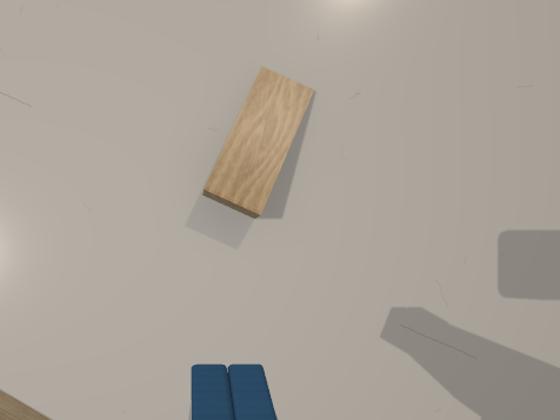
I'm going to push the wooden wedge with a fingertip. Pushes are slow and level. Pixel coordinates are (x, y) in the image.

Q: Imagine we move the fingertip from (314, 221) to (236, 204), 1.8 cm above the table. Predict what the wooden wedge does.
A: It slides, and turns clockwise by about 25° (seen from above).
